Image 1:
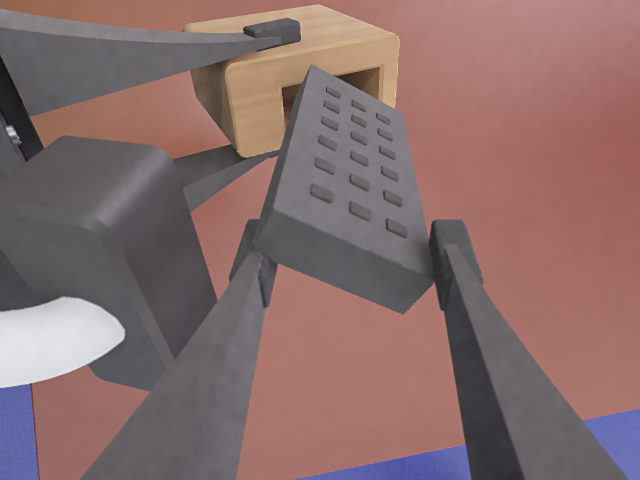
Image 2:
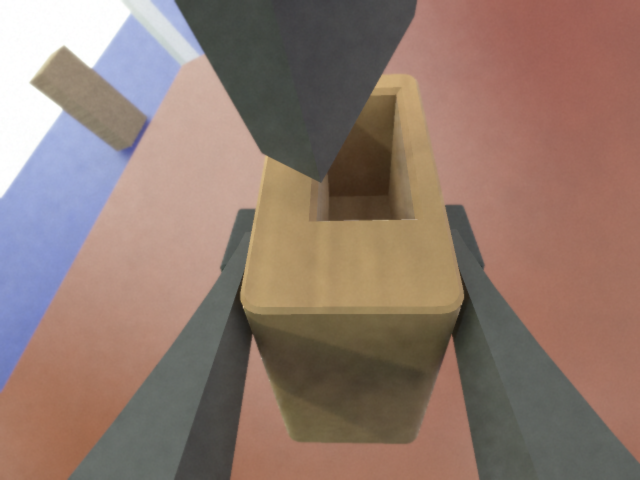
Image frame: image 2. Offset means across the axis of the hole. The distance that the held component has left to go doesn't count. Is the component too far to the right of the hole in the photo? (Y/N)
N

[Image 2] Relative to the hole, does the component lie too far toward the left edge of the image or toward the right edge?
It lies too far toward the left edge.

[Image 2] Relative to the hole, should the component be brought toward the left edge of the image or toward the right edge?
It should be brought toward the right edge.

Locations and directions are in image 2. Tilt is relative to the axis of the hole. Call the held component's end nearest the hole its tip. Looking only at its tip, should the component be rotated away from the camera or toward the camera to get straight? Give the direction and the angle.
Toward the camera, 30°

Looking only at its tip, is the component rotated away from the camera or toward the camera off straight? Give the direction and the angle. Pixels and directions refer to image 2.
Away from the camera, 30°

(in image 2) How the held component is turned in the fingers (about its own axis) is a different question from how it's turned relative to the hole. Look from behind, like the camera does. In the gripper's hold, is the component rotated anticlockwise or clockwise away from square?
It's rotated clockwise by 29 degrees.

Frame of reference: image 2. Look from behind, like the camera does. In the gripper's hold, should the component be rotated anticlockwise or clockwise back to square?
It should be rotated anticlockwise by 29 degrees.

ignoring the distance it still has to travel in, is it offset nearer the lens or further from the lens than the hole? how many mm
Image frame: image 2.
nearer the lens, 2 mm

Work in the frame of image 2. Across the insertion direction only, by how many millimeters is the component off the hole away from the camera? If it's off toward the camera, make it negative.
-2 mm

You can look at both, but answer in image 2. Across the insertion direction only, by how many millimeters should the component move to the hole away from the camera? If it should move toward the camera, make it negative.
+2 mm

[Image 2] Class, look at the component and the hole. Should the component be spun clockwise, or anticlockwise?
anticlockwise

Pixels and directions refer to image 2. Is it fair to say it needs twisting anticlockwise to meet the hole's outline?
Yes

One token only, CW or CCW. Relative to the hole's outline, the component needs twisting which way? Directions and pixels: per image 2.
CCW
